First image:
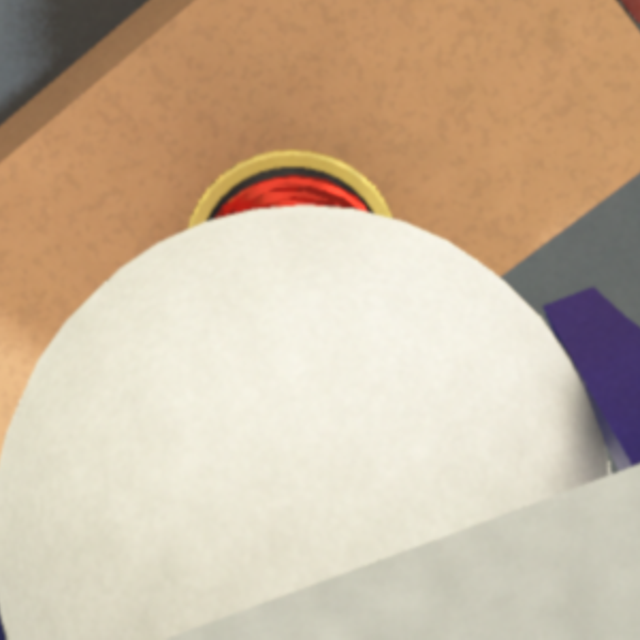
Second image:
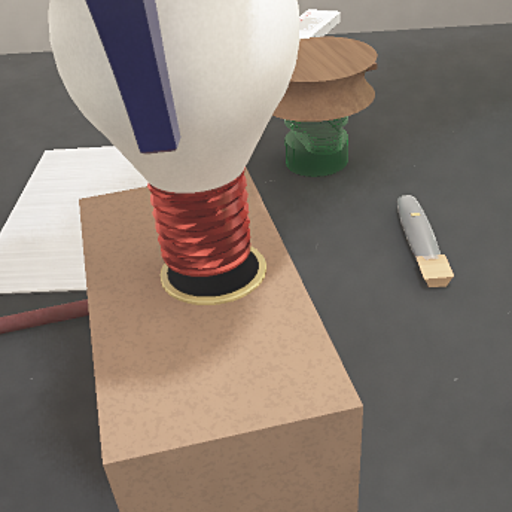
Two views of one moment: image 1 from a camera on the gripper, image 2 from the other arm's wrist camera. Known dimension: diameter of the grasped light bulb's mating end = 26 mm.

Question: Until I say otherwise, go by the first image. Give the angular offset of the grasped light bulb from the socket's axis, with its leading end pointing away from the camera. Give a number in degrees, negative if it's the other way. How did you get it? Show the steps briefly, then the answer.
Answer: If it were straight, the grasped light bulb would be seen about 23° from end-on
It's seen about 23° from end-on
Its back end leans 23 - 23 = 0°
So: 0
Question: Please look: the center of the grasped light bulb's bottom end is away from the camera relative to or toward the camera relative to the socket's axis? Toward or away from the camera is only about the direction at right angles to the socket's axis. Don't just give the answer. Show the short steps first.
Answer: The first image: leading end at x=293, y=260, socket at x=291, y=254
The second image: leading end at x=206, y=251, socket at x=212, y=268
Let g be the gap along the axis, d the offset away from the first image's camera, and s the offset to the right in the first image
s ≈ 0.1 mm
In the first image it looks 0.8 mm out along the axis: 0.38 g + 0.93 d = 0.8
In the second image it looks 4.8 mm out along the axis: 0.82 g - 0.3 d + 0.49 s = 4.8
Solving: g = 5.3 mm, d = -1.3 mm
So: Toward
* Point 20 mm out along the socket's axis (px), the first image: x=294, y=314
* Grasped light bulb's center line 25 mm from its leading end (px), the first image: x=296, y=342
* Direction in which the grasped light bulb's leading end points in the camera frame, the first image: [-0.03, -0.29, 0.96]
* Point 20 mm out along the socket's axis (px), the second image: x=204, y=206
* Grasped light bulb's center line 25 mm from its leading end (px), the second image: x=195, y=170
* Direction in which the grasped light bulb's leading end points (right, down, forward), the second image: [0.09, 0.73, 0.68]
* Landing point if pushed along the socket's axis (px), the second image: x=209, y=267
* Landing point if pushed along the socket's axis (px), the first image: x=292, y=245
